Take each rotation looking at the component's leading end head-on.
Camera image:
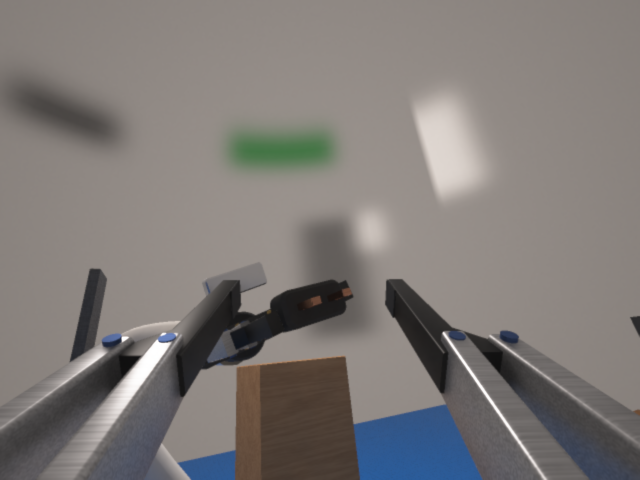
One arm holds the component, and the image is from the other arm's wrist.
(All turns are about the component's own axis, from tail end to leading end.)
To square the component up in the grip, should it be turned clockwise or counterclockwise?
counterclockwise
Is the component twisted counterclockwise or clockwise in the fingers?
clockwise
